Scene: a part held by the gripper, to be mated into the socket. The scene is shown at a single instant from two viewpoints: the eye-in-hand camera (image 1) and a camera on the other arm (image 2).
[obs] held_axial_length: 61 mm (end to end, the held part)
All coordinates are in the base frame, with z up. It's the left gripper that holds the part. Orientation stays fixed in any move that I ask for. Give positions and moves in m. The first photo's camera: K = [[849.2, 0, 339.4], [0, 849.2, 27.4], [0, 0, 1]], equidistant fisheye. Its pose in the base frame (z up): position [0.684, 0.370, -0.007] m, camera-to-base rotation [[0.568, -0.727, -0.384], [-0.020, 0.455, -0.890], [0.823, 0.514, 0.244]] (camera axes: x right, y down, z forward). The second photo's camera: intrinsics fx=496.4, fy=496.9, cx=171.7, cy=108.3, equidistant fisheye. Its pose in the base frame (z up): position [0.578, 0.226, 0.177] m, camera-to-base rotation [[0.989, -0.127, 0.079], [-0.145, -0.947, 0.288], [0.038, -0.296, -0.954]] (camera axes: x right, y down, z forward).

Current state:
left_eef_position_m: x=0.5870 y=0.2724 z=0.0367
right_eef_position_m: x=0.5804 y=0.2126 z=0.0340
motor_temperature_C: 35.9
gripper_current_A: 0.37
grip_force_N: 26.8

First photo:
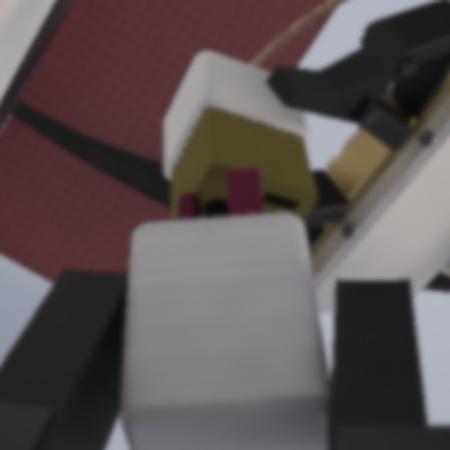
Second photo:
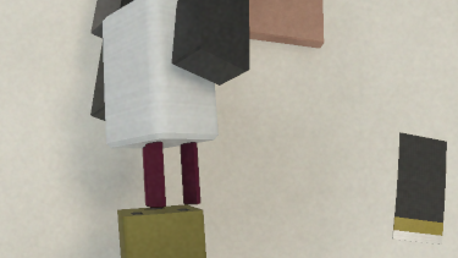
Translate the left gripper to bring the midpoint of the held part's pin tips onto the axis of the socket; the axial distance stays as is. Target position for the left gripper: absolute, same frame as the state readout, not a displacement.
x=0.5846 y=0.2712 z=0.0438
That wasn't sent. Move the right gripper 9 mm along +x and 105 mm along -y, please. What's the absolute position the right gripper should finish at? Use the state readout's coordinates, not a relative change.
x=0.5894 y=0.1076 z=0.0340
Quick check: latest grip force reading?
26.8 N
